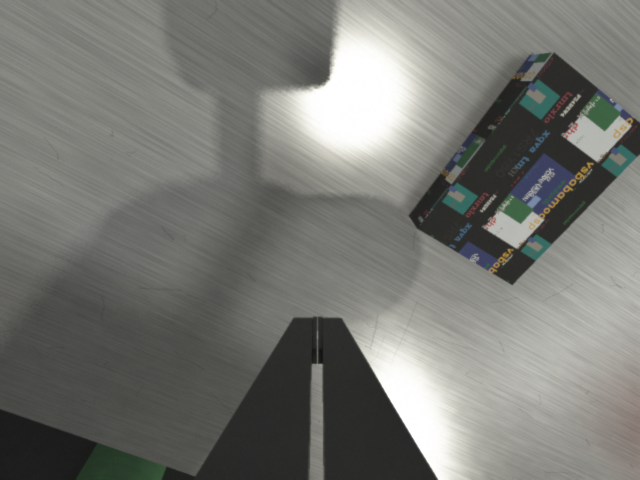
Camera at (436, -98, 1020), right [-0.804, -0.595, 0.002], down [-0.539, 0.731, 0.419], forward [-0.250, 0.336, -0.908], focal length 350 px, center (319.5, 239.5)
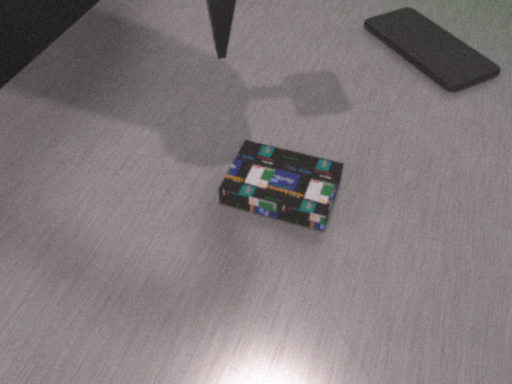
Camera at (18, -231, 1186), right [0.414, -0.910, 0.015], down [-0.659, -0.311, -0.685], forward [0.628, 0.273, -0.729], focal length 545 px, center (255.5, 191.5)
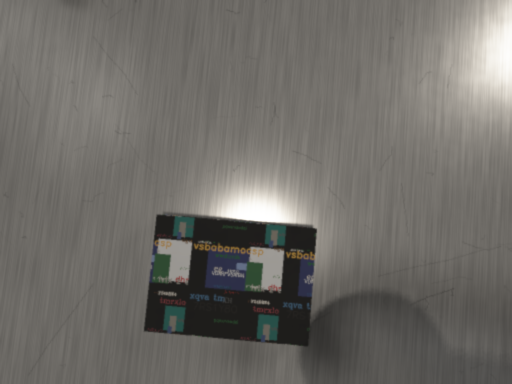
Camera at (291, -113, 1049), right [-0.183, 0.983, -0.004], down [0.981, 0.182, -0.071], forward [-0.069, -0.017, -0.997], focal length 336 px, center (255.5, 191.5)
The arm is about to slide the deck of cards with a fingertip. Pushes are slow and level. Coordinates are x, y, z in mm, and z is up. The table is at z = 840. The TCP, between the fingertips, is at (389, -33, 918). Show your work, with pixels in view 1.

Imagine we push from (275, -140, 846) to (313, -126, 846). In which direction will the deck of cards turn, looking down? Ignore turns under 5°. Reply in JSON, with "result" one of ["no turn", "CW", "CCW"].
Center of mass: (520, 180)
Path: (612, 208) to (545, 187)
The line of the push goes through the center of mass.
That leaves almost no lever to turn it.
Answer: {"result": "no turn"}
